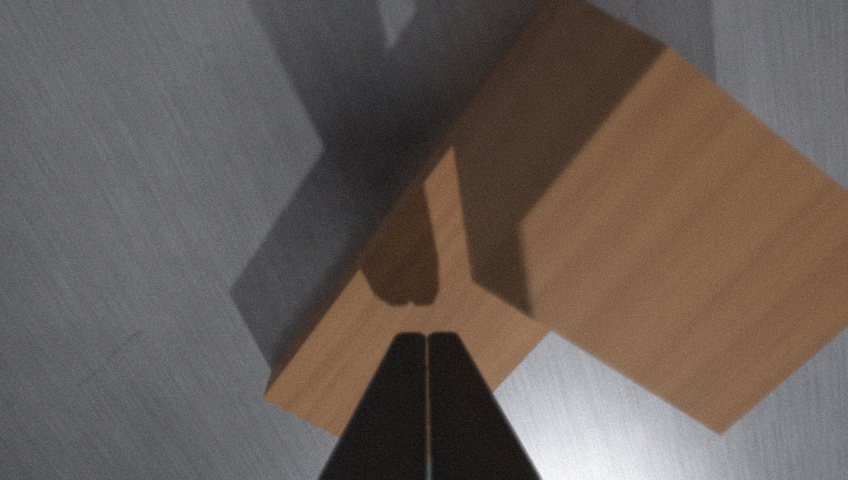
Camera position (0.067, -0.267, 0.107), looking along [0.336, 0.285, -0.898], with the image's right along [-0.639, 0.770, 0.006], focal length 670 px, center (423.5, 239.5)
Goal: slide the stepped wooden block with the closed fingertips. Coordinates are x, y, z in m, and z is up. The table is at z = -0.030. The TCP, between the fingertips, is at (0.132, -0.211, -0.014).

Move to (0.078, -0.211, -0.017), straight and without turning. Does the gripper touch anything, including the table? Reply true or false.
true

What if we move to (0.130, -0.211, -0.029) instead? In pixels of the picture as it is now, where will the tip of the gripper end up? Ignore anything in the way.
(430, 307)
